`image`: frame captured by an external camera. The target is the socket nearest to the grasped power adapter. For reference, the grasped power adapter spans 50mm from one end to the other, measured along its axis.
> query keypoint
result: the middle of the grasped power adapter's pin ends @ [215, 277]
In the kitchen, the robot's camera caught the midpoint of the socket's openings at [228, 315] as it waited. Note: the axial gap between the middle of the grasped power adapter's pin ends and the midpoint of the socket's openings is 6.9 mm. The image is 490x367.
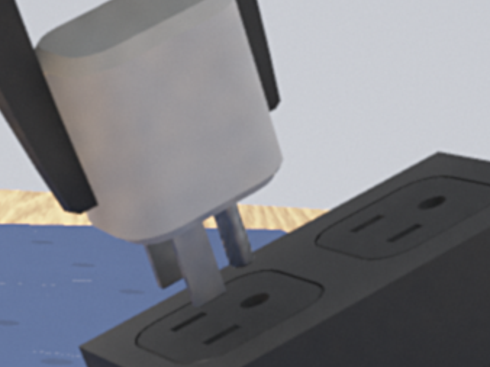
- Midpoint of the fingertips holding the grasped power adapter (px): [176, 160]
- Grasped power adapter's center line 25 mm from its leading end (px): [173, 153]
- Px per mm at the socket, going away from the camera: 2.0
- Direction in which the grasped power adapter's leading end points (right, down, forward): [0.28, 0.79, 0.54]
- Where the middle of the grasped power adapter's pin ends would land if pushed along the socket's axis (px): [228, 311]
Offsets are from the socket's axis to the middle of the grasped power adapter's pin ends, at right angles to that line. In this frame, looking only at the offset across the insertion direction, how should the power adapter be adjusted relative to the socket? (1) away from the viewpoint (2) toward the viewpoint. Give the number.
2
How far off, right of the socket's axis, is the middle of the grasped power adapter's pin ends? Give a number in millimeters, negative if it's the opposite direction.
0.3
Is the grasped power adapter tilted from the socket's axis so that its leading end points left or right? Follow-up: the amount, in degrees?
1° left
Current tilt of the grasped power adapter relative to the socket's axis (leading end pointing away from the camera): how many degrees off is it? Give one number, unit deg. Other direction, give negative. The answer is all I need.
6
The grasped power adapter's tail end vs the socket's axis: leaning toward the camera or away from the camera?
Toward
